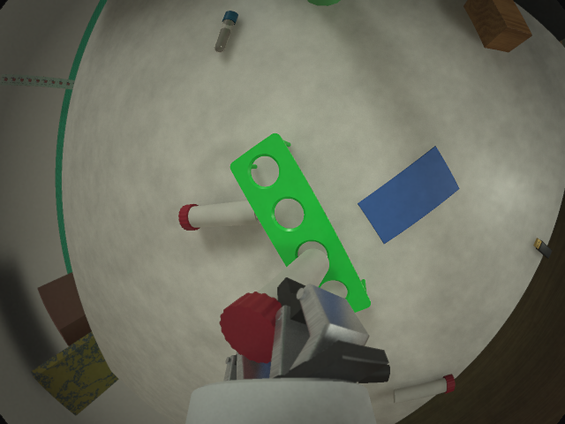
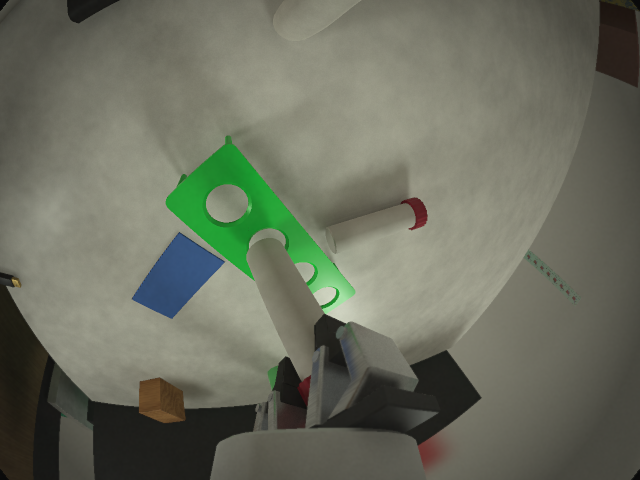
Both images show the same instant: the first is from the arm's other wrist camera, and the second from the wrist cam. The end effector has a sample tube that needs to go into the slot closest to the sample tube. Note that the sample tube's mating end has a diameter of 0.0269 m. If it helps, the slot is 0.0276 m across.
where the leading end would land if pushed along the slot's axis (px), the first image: (316, 258)
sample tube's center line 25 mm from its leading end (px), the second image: (277, 278)
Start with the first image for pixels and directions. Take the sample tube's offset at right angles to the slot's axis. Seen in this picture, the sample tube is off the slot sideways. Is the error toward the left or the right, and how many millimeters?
Toward the right, 4.2 mm
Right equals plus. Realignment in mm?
-4.2 mm
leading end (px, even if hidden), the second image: (264, 253)
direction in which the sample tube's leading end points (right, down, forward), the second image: [-0.46, -0.59, 0.67]
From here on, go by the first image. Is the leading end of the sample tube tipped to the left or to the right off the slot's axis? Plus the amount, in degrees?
right, 8 degrees
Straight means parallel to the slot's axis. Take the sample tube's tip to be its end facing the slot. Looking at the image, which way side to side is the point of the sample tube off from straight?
Right
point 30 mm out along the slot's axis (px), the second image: (277, 273)
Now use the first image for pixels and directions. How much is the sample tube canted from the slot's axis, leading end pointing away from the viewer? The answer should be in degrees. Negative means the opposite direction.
2
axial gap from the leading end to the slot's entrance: 9.8 mm
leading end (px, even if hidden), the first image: (314, 263)
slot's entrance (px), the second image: (268, 246)
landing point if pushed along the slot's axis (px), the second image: (262, 244)
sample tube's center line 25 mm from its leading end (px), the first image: (305, 274)
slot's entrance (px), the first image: (311, 256)
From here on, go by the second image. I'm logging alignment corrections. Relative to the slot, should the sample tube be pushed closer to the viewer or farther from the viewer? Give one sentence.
It should be pushed farther from the viewer.
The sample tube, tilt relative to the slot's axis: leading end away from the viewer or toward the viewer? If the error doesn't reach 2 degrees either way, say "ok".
toward
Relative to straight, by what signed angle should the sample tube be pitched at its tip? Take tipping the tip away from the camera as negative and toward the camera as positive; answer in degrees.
-5°
